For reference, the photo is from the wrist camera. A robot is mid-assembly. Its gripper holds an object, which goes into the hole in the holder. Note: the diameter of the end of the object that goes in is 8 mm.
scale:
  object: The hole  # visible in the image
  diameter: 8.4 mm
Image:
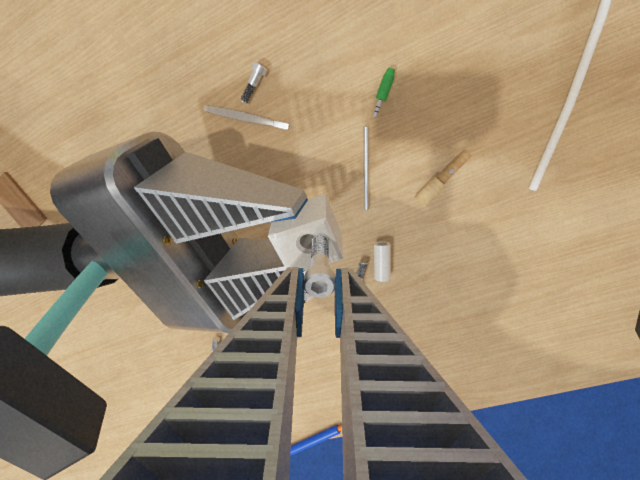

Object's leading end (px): x=320, y=241
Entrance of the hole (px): x=308, y=243
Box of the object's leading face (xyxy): [312, 234, 328, 247]
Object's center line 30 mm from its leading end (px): x=319, y=284
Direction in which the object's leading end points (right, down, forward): [0.01, -0.55, 0.83]
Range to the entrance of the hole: 15.3 cm
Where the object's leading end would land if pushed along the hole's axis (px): x=320, y=239
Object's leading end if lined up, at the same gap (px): x=308, y=244
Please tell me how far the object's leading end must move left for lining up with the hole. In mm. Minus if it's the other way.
+5.5
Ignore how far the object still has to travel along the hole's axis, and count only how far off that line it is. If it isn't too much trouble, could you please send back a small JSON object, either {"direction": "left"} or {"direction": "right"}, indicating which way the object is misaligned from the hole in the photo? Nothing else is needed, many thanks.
{"direction": "right"}
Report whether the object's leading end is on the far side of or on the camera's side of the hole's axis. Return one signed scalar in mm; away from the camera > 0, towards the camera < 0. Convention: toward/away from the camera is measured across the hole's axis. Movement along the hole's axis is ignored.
-2.3
